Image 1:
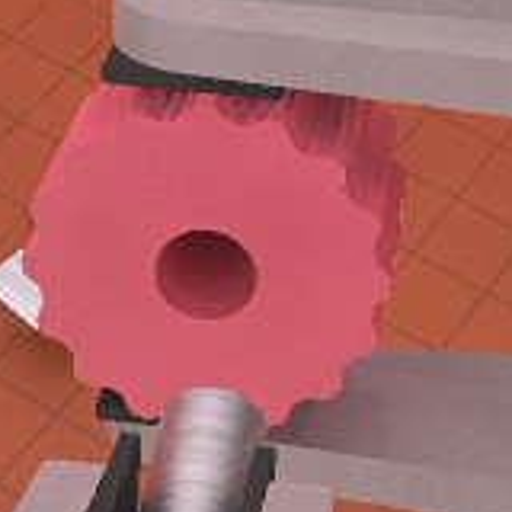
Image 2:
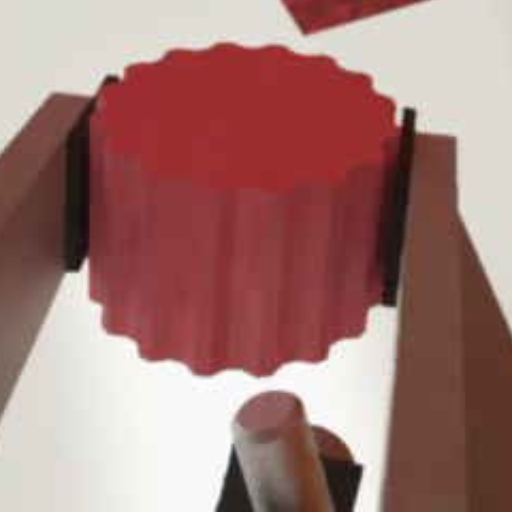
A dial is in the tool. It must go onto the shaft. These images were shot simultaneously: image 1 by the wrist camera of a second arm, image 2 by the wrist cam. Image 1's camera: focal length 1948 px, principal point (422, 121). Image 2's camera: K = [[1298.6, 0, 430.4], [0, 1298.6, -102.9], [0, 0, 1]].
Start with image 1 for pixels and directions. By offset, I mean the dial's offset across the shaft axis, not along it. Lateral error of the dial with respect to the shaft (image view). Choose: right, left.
Left
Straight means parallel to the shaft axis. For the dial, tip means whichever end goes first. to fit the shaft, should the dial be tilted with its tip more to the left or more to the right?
right
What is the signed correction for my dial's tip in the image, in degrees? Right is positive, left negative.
2°
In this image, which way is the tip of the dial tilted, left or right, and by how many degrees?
Left, 2 degrees
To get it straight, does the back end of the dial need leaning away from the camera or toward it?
Toward the camera
